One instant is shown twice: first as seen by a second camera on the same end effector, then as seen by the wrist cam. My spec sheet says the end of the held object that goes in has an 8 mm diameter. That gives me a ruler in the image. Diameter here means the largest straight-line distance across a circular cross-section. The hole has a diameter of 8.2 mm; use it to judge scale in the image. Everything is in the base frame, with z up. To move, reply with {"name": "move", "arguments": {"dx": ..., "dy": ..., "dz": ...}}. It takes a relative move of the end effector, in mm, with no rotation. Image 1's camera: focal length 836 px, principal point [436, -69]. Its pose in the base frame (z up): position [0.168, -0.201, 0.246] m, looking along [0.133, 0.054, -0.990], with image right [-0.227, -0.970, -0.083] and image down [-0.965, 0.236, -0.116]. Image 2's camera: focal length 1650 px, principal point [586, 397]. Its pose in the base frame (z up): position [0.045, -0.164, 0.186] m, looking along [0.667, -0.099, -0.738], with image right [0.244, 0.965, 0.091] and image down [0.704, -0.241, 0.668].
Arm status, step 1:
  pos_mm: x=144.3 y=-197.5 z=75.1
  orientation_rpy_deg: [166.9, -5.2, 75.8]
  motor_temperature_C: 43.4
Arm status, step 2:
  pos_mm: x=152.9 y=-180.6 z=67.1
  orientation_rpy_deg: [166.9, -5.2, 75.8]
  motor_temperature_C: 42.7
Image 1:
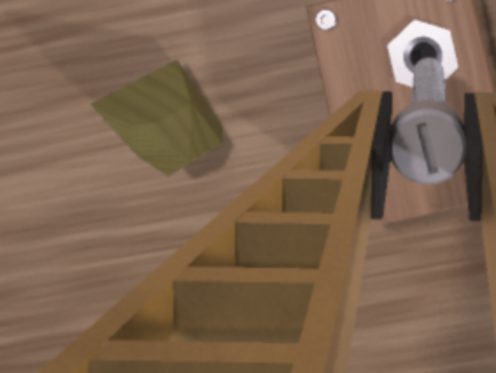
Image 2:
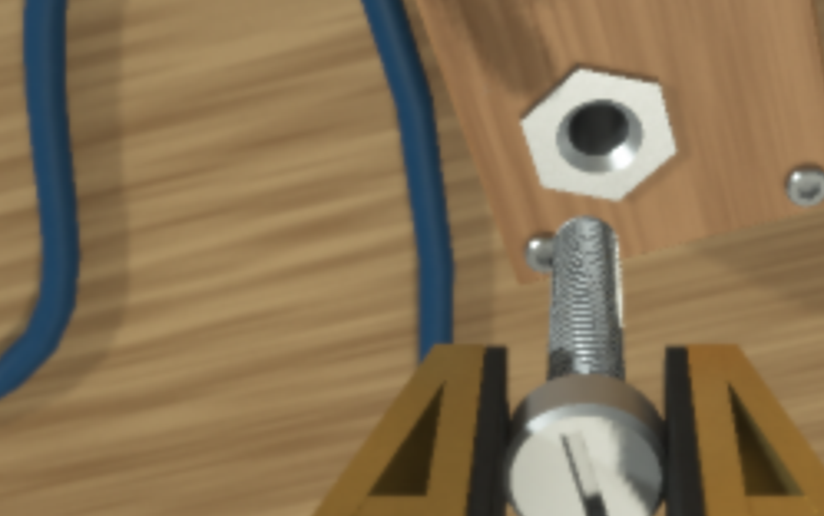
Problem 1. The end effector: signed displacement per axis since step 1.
x=8.6 y=16.9 z=-8.0

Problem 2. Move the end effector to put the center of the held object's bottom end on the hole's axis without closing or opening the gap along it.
{"name": "move", "arguments": {"dx": 4.1, "dy": 3.4, "dz": 0.0}}
